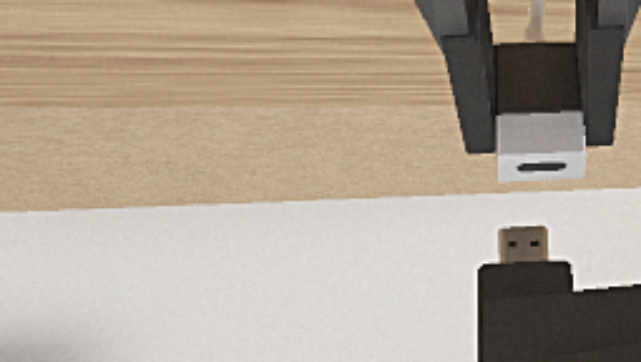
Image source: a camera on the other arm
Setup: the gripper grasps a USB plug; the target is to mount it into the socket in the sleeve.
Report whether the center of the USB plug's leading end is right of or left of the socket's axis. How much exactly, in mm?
left, 3.8 mm
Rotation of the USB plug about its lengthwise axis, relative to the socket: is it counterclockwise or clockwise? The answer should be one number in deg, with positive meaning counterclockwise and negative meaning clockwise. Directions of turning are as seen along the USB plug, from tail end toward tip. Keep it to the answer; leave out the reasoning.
-1
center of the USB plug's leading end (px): [522, 228]
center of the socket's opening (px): [541, 166]
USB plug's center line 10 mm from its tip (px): [525, 286]
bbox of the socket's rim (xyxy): [516, 161, 566, 172]
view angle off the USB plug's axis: 65°
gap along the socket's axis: 11.2 mm
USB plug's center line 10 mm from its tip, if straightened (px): [525, 286]
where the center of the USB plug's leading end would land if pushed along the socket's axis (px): [519, 169]
